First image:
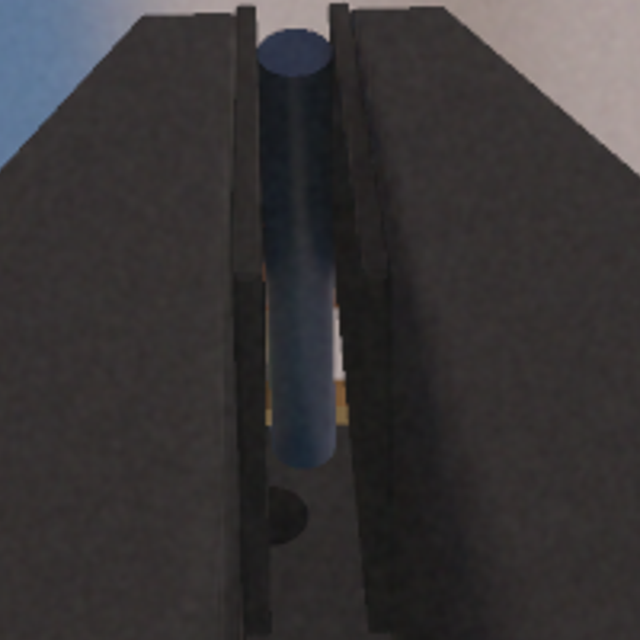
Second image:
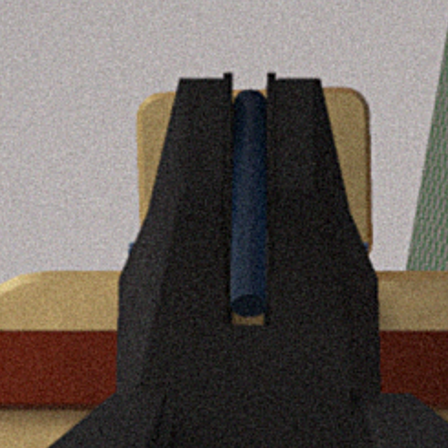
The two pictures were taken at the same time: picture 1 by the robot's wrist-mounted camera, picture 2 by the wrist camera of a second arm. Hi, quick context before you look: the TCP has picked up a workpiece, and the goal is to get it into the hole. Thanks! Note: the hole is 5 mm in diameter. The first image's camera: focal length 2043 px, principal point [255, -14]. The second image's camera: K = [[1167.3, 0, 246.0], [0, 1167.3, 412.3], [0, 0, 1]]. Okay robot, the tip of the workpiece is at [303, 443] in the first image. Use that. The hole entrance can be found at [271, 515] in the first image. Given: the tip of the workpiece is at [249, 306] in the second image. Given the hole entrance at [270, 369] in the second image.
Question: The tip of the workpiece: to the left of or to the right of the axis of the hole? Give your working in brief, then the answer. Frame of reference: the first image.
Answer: Tip at [303, 443], hole at [271, 515]
Gap along the axis ≈ 10.2 mm
Pushed straight in, it lands at [305, 546]
Its miss has a component of 32.9 px right
Scale that way ≈ 14.83 px/mm
Offset = 32.9 / 14.83 = 2.2 mm
Final answer: Right
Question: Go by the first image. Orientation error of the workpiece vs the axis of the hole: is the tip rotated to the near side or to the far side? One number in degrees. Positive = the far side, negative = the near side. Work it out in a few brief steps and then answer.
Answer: If it were straight, the workpiece would be seen about 41° from end-on
It's seen about 40° from end-on
Its back end leans 41 - 40 = 1° to the near side, so its tip points to the far side
Final answer: 1
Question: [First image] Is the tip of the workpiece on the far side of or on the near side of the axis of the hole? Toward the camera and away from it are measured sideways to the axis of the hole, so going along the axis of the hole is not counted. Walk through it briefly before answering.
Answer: The first image: tip at [303, 443], hole at [271, 515]
The second image: tip at [249, 306], hole at [270, 369]
Let g be the gap along the axis, d the offset away from the first image's camera, and s the offset to the right in the first image
s ≈ 2.2 mm
In the first image it looks 4.4 mm out along the axis: 0.63 g + 0.78 d - 0.01 s = 4.4
In the second image it looks 7.0 mm out along the axis: 0.83 g + 0.56 d + 0.01 s = 7.0
Solving: g = 10.1 mm, d = -2.5 mm
Final answer: Near side
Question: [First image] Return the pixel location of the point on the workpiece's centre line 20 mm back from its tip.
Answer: [298, 217]
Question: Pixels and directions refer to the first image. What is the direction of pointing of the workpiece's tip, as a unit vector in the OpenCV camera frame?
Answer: [0.03, 0.79, 0.61]
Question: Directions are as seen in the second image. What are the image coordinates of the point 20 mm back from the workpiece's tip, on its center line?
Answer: [249, 173]
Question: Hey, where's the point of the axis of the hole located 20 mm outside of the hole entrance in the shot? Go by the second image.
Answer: [268, 222]
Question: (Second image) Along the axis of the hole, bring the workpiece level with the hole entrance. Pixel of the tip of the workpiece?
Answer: [249, 383]
